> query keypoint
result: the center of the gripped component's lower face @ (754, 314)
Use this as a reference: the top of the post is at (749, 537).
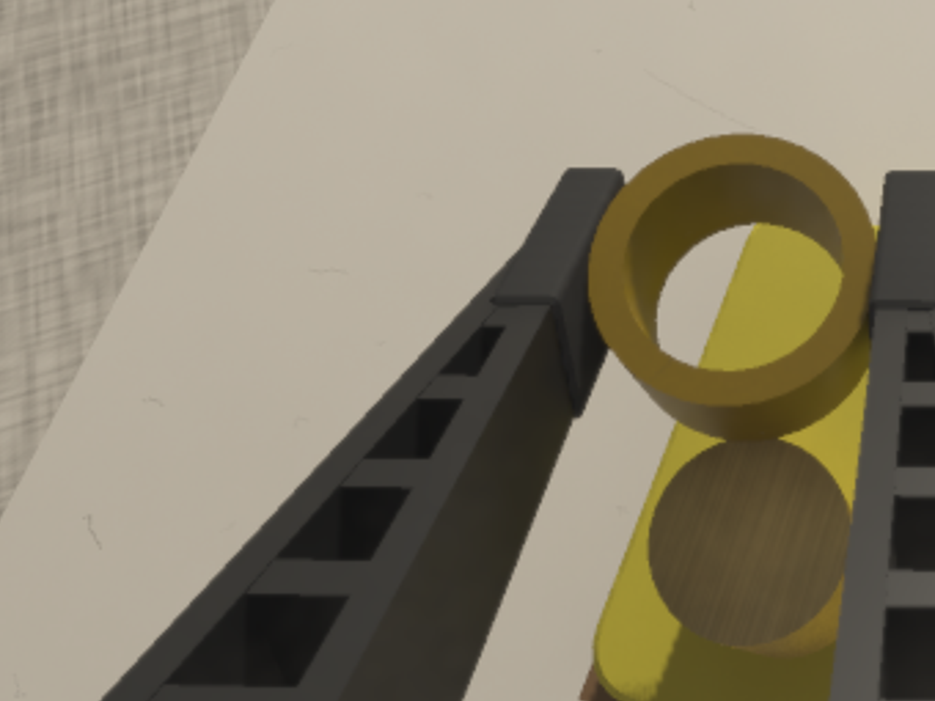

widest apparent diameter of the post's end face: 214 px
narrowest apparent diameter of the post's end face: 198 px
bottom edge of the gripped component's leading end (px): (746, 442)
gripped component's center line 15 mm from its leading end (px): (735, 268)
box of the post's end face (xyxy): [647, 436, 850, 645]

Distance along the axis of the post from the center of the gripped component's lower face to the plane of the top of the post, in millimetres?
Can't tell exactly when looking along the axis: roughly 0 to 11 mm. A side view would settle it.
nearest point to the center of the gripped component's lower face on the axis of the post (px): (748, 536)
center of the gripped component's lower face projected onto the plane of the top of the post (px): (755, 316)

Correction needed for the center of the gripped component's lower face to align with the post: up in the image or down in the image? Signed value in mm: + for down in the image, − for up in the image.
+23.4

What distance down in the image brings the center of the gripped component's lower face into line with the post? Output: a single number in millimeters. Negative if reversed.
+23.4

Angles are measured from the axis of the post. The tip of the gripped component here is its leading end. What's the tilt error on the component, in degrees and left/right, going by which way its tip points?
2.1° left

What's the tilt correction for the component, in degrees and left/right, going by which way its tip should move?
2.1° right
